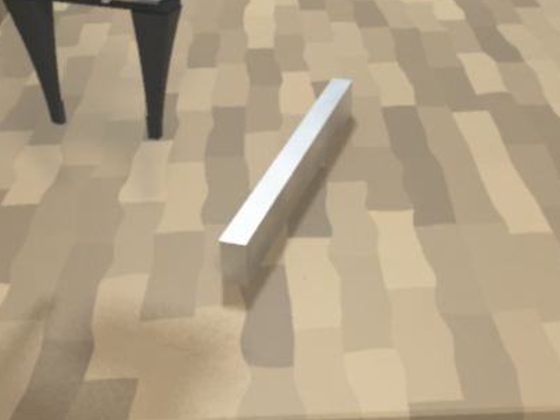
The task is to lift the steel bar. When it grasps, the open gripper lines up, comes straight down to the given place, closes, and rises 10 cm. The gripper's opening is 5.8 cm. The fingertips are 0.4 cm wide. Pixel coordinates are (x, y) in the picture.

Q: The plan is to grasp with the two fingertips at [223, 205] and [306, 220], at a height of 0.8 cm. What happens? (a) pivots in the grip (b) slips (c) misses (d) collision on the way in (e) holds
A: a
